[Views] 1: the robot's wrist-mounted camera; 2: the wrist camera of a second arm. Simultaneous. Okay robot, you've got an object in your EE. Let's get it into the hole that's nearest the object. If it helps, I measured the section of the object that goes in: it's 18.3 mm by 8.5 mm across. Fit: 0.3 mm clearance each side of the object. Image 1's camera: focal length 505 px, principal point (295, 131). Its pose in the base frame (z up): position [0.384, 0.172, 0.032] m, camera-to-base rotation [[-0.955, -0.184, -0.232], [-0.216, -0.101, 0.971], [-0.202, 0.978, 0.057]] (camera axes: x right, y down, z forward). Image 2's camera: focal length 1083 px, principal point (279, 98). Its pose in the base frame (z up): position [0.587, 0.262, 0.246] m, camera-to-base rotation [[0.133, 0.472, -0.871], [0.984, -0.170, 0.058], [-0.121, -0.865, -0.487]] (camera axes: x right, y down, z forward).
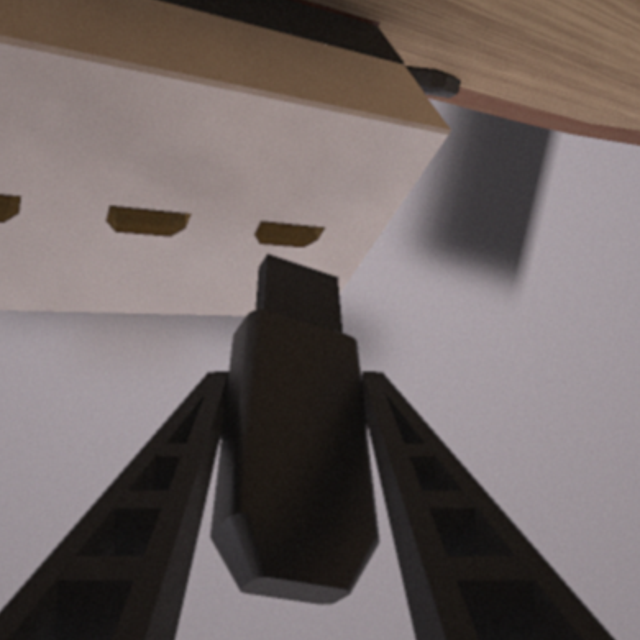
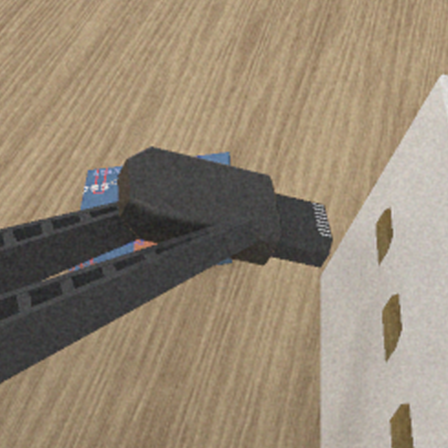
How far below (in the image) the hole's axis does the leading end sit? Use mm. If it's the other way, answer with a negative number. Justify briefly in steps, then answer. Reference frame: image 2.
Leading end at (322, 232), hole at (384, 233)
Gap along the axis ≈ 16.6 mm
Pushed straight in, it lands at (377, 253)
Its miss has a component of 21.6 px toward the bottom of the picture
Scale that way ≈ 3.68 px/mm
Offset = 21.6 / 3.68 = 5.9 mm
So: +5.9
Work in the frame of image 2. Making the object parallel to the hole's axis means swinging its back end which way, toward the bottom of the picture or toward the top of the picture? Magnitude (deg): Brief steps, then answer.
Leading end at (322, 232)
50 mm back along its center line: (147, 192)
If it were straight, that would be at (149, 165)
The difference has a component of 24.6 px toward the bottom of the picture
At about 3.91 px/mm, that's 24.6 / 3.91 = 6.3 mm
Its back end leans asin(6.3 / 50) = 7° that way, so its leading end points toward the top of the picture
So: 7° up
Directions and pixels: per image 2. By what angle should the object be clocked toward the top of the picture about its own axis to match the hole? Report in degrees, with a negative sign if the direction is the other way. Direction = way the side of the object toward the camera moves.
+5
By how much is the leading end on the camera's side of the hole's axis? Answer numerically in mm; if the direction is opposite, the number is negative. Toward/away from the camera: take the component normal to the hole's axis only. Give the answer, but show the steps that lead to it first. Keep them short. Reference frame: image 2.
Image 2: leading end at (322, 232), hole at (384, 233)
Image 1: leading end at (295, 275), hole at (288, 235)
Let g be the gap along the axis, d the offset away from image 2's camera, and s the offset downward in image 2
s ≈ 5.9 mm
In image 2 it looks 15.6 mm out along the axis: 0.95 g + 0.31 d = 15.6
In image 1 it looks -0.7 mm across the axis (right is positive): 1.0 d - 0.04 s = -0.7
Solving: g = 16.6 mm, d = -0.5 mm
So: +0.5
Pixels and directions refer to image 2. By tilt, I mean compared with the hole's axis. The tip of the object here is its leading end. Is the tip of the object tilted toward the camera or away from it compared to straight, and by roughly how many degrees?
Away from the camera, 11°
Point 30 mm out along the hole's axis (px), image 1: (315, 339)
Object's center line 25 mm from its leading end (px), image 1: (295, 378)
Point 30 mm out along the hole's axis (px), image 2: (284, 194)
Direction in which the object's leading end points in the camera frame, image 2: [0.90, 0.25, 0.37]
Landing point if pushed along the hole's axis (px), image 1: (281, 222)
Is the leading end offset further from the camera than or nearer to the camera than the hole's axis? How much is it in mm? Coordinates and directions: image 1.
5.9 mm nearer
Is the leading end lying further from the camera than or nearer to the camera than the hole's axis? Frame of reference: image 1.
Nearer
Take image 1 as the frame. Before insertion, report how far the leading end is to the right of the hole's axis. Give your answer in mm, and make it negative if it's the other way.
-0.7
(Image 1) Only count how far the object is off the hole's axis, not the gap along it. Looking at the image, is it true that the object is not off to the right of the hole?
Yes
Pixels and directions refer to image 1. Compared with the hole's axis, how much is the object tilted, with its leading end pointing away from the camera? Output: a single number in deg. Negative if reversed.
+7
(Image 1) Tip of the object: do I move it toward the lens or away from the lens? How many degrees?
Toward the lens, 7°
